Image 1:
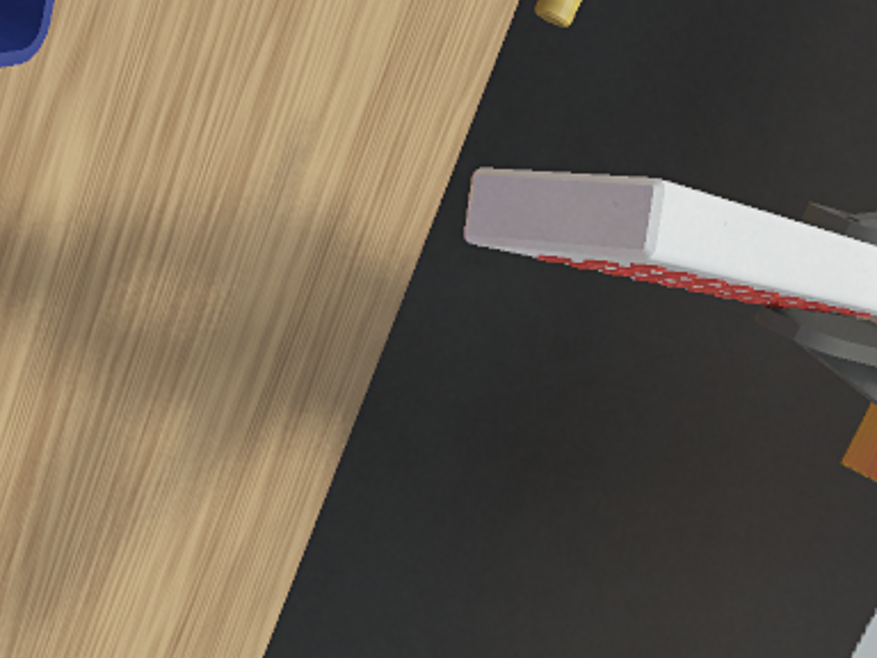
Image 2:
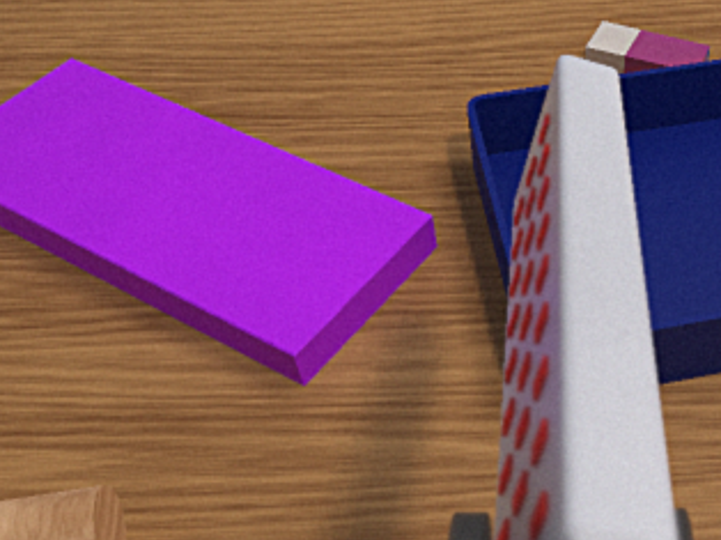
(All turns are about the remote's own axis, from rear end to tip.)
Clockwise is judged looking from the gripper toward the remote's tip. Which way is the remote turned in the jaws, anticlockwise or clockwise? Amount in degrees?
Clockwise, 17°
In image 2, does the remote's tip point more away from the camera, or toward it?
Away
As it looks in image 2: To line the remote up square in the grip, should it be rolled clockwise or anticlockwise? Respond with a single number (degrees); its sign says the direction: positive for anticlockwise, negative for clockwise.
17
